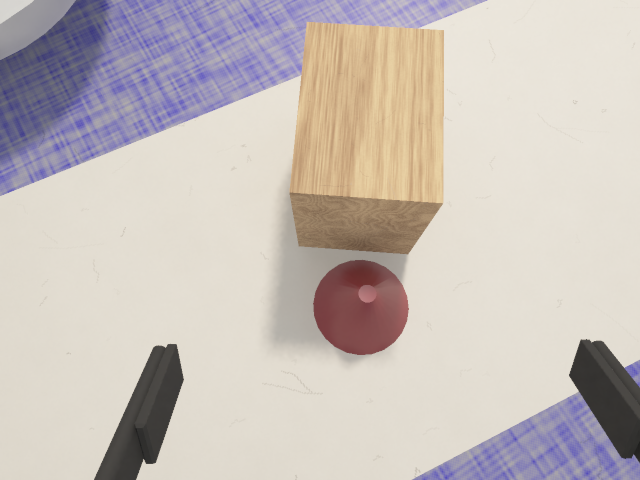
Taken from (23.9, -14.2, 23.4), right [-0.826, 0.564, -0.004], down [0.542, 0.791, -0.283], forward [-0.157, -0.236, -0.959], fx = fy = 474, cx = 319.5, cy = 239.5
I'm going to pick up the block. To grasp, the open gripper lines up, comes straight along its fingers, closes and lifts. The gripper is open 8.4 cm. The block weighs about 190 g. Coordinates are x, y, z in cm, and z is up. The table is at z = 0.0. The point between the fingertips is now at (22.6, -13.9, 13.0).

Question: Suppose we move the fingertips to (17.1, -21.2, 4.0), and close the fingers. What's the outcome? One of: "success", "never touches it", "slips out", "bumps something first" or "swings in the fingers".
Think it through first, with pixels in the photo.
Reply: Open fingertips: (265, 158) and (452, 156)
Their height above the table: 4.0 cm
Way in: clear.
The fingers overlap it by 4.7 cm from their tips.
Width at the pads: 5.7 cm
Once gripped, the pads press on it about 5° from head-on.
Weight: about 190 g
Center of mass: (363, 150)
The pads can hold that.
Answer: success

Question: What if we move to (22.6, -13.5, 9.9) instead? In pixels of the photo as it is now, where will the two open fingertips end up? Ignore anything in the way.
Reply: (220, 377) and (526, 374)

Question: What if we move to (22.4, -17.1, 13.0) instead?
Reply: (121, 236) and (485, 232)
